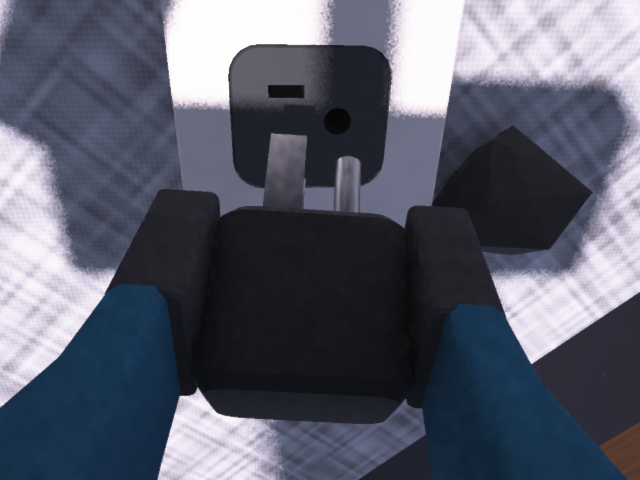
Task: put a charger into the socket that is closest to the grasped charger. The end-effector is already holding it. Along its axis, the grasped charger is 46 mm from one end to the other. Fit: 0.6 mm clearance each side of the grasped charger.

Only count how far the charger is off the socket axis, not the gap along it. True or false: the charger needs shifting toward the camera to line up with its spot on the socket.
True

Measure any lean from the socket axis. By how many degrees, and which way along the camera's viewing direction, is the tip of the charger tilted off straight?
27° toward the camera

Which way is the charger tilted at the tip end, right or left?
Right

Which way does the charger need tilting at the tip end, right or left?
Left
